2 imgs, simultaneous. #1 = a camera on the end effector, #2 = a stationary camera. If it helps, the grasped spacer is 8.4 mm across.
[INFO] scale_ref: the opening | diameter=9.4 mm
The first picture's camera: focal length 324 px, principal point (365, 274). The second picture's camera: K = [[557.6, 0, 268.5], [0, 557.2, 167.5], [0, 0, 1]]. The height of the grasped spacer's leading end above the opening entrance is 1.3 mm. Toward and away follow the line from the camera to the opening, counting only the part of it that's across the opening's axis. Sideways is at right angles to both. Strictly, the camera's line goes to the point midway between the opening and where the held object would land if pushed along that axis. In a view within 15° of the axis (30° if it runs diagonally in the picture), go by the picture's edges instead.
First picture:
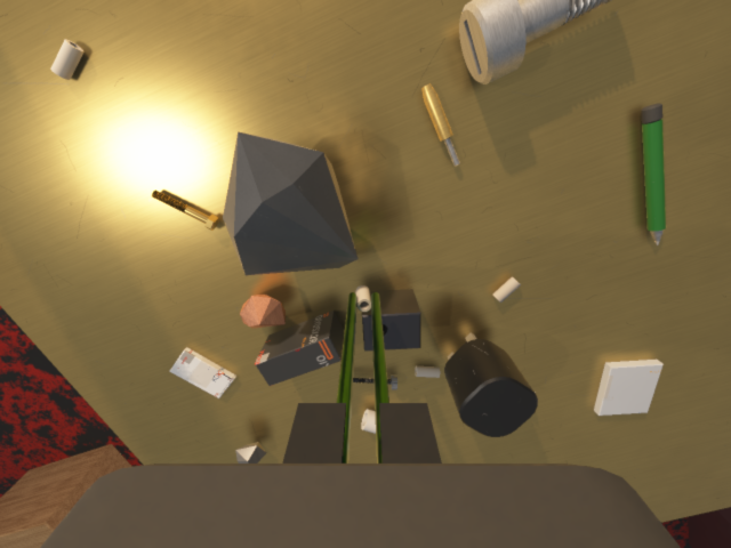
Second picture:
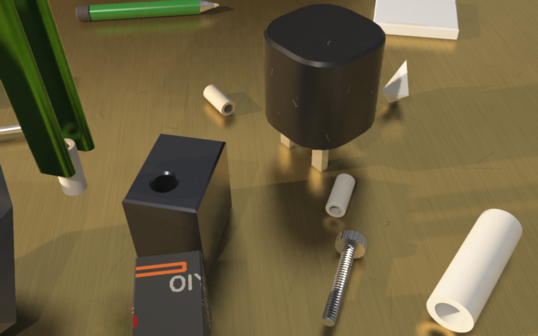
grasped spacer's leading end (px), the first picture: (362, 291)
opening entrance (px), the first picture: (380, 330)
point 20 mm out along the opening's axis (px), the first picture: (382, 348)
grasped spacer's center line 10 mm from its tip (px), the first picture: (363, 298)
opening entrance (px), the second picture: (164, 182)
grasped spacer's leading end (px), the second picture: (75, 187)
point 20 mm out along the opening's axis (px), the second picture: (155, 139)
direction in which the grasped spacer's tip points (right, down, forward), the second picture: [0.01, 0.77, 0.64]
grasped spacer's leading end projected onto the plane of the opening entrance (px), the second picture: (76, 190)
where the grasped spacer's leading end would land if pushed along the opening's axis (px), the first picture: (362, 290)
